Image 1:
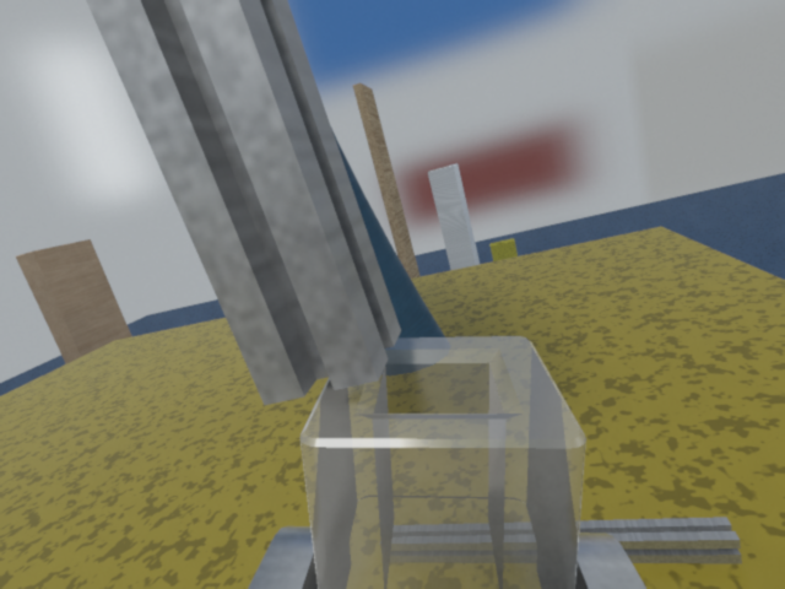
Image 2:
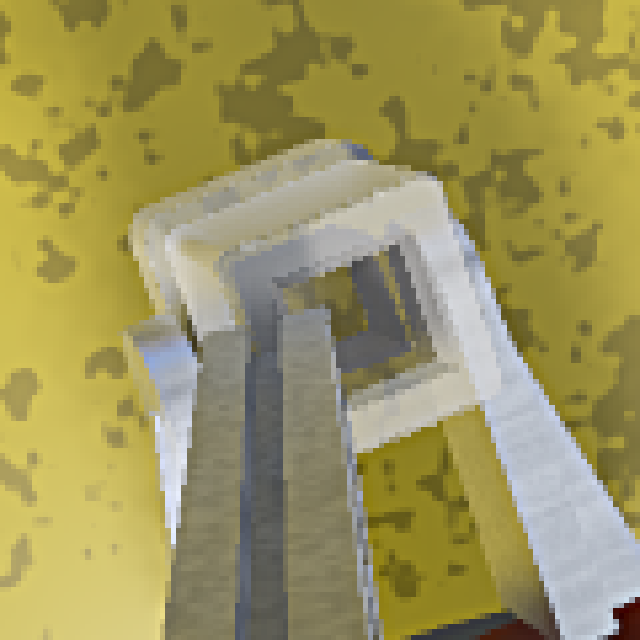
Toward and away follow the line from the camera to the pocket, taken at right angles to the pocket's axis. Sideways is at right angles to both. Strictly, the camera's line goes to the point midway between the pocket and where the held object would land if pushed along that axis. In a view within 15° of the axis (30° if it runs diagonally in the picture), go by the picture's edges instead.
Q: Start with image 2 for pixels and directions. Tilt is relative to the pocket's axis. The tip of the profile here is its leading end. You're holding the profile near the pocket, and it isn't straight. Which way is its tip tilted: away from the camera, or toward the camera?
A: away
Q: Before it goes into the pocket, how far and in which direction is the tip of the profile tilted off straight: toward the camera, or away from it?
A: 10° away from the camera
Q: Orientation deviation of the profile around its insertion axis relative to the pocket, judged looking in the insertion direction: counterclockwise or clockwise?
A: clockwise
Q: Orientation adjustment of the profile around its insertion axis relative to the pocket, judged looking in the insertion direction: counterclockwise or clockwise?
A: counterclockwise
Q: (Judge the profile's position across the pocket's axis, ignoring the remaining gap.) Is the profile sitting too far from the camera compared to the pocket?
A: No
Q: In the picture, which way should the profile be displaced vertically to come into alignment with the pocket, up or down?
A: Up
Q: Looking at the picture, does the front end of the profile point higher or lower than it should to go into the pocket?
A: higher
